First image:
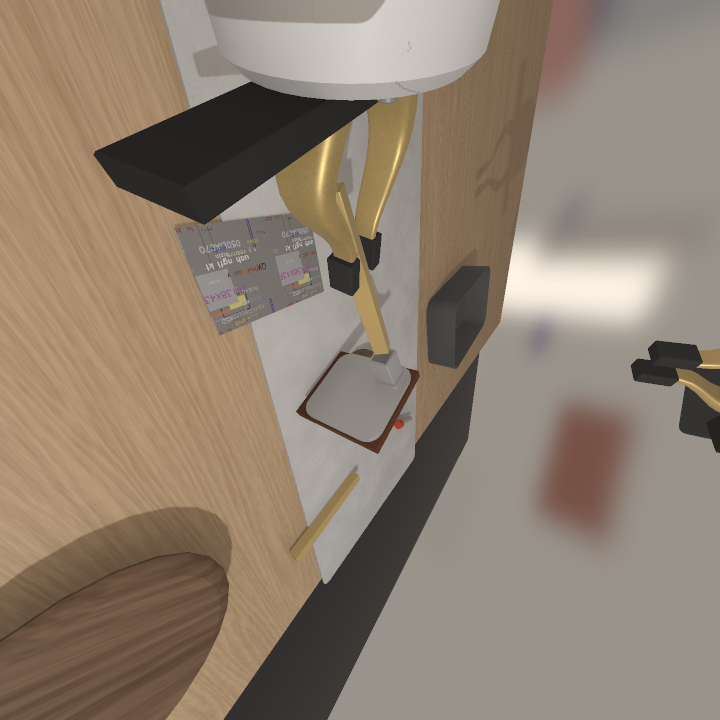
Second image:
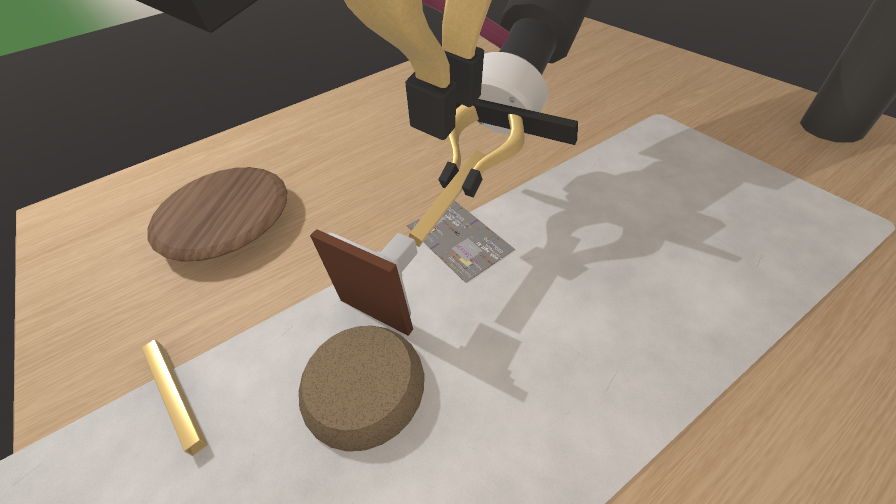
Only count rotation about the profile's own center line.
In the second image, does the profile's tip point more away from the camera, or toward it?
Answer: Toward
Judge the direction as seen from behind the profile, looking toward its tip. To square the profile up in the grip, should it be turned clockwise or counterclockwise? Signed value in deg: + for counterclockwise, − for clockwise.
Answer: -24
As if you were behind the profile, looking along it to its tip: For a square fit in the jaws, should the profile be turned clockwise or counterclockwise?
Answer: Clockwise
